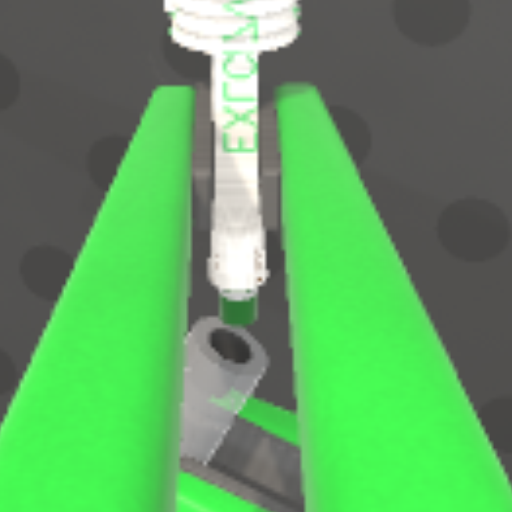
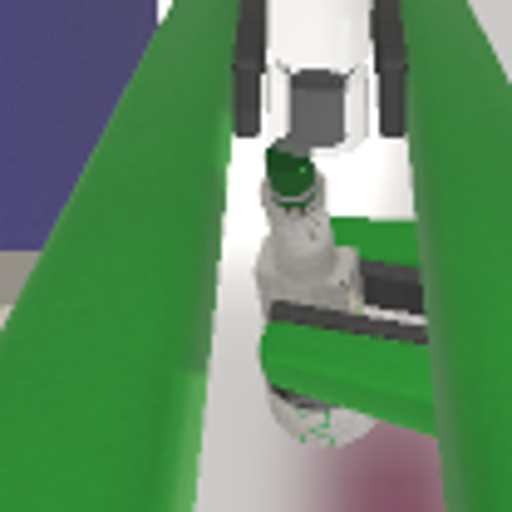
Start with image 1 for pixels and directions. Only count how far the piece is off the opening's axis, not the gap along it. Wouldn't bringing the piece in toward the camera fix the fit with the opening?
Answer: Yes

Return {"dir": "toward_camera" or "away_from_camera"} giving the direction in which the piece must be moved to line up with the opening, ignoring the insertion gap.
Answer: {"dir": "toward_camera"}

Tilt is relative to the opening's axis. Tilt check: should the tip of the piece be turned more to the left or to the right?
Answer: left

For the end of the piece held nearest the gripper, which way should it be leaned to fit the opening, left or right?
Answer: right

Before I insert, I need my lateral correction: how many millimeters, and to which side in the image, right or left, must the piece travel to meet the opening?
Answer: 1.1 mm, right
